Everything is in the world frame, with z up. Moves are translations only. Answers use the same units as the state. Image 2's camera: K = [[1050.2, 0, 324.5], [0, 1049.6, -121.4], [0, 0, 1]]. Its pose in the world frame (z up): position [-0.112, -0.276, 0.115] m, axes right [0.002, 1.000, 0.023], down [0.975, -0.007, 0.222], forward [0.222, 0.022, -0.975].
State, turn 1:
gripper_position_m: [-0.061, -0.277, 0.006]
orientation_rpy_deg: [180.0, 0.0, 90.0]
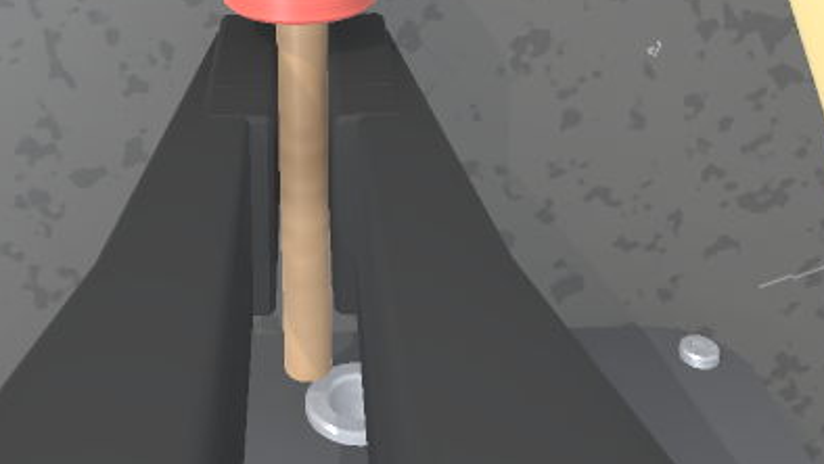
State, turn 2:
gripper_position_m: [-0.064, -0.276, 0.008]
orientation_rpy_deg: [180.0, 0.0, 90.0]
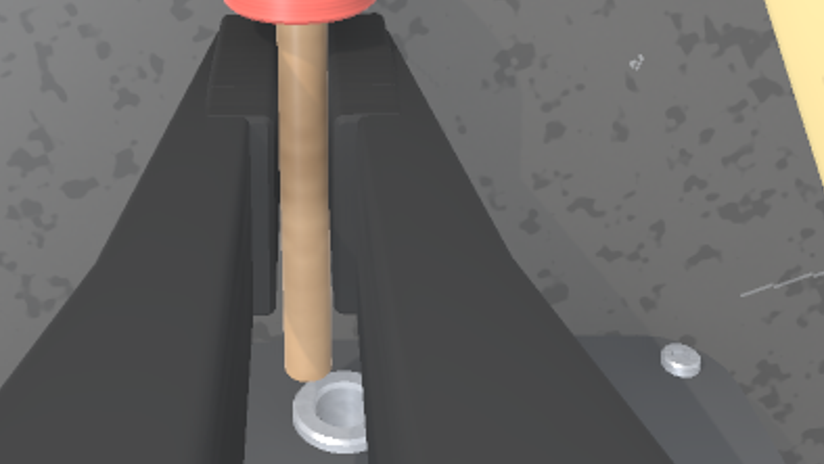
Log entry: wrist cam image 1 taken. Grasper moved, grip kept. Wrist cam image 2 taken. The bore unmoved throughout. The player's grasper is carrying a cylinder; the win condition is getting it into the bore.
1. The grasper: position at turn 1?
[-0.061, -0.277, 0.006]
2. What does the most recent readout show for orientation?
[180.0, 0.0, 90.0]
